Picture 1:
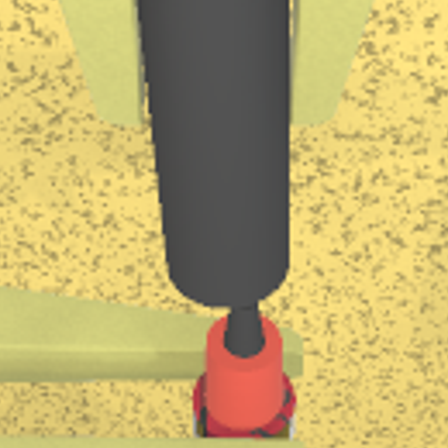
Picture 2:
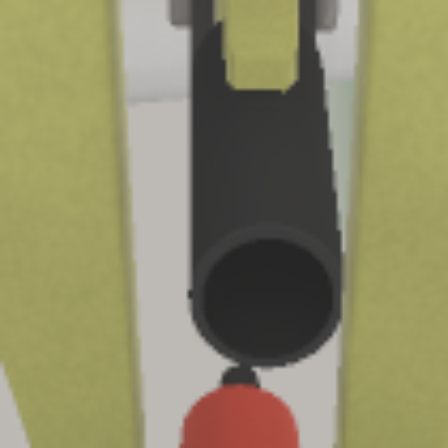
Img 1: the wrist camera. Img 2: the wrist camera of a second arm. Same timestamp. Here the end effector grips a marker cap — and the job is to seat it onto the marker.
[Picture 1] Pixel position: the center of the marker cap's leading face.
(228, 262)

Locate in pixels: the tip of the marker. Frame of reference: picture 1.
(244, 300)

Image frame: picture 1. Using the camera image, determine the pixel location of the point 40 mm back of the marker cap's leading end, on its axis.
(215, 28)

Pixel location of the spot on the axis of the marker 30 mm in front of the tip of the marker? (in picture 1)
(244, 153)

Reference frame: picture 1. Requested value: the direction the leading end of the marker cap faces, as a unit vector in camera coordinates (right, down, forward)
[0.04, 0.65, 0.76]

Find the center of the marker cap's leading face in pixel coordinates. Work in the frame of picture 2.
(267, 300)

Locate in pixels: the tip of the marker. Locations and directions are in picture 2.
(239, 380)

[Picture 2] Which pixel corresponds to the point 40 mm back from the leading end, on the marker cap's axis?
(259, 121)

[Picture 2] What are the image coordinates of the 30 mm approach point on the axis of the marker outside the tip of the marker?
(239, 236)

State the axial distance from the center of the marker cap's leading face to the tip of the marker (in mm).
11.9 mm

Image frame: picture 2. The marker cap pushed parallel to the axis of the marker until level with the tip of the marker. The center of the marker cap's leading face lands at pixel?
(269, 361)

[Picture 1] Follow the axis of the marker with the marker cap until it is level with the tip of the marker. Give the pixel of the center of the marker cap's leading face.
(228, 316)

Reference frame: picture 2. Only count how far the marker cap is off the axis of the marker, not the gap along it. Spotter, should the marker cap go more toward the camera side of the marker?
No

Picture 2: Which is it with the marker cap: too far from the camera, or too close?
Too close to the camera, 2.1 mm.

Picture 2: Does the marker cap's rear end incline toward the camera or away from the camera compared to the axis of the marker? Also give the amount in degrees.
Toward, 2 deg

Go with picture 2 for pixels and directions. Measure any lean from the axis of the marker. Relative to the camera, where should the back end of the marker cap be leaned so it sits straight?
Away from the camera

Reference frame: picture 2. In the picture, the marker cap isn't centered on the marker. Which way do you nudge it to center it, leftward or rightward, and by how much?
Leftward, 3.0 mm

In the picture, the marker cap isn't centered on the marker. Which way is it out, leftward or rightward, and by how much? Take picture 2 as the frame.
Rightward, 3.0 mm

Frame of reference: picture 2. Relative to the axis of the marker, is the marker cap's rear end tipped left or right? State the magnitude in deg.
Left, 1 deg

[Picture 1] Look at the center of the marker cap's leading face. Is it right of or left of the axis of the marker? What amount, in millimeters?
Left, 2.3 mm
